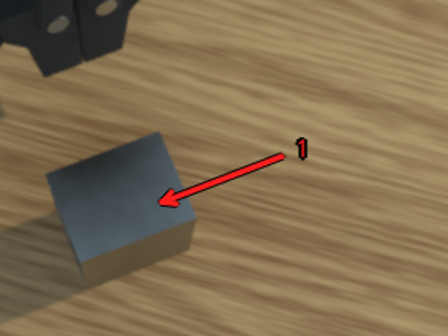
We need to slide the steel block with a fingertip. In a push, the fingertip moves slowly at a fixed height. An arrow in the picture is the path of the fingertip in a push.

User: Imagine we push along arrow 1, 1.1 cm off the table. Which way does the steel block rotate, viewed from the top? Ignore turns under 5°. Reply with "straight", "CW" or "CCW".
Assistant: straight
